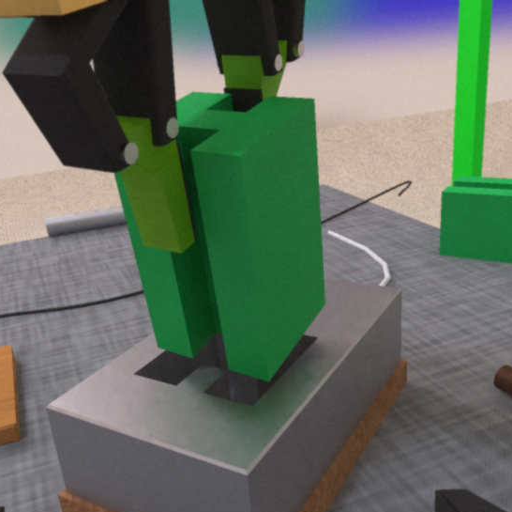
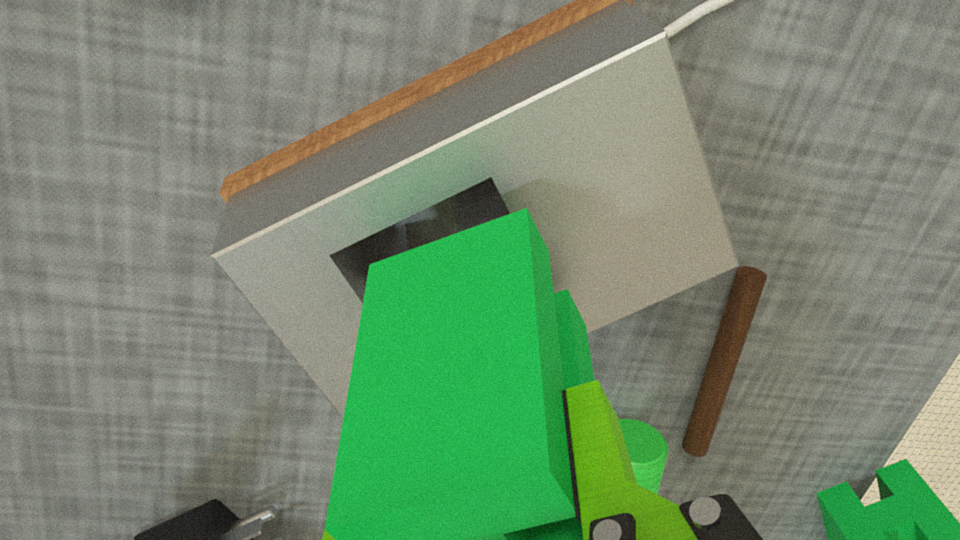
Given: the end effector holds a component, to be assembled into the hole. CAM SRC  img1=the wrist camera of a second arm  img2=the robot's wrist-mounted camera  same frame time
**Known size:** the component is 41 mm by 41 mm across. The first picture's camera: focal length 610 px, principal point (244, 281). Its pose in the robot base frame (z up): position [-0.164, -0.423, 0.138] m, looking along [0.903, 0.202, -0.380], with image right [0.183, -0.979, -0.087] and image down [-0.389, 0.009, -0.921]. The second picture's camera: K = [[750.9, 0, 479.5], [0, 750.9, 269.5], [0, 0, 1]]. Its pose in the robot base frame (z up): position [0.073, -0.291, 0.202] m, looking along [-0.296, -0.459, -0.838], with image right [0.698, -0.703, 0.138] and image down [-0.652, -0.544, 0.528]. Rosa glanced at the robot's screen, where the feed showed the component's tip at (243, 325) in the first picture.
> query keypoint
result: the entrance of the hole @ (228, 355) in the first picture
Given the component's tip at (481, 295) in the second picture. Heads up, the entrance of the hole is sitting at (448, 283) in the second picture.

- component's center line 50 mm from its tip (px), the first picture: (223, 187)
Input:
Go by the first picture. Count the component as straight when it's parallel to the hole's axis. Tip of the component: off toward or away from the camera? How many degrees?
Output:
Away, 11°
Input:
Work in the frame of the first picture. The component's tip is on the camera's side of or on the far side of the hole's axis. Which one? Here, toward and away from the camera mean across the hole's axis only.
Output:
far side
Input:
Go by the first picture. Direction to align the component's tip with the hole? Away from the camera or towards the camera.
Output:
towards
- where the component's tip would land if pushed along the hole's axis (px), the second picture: (477, 278)
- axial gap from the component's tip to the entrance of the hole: 8.1 mm
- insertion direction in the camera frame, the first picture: [0.09, 0.92, 0.38]
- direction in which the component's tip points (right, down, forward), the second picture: [0.00, -0.65, 0.76]
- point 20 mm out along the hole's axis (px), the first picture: (222, 300)
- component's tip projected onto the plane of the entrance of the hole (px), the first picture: (245, 347)
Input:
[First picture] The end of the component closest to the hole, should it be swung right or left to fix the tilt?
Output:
It should be swung left.
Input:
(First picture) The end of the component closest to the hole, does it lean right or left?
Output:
It leans right.
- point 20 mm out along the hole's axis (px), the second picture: (457, 329)
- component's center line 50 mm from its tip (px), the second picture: (482, 464)
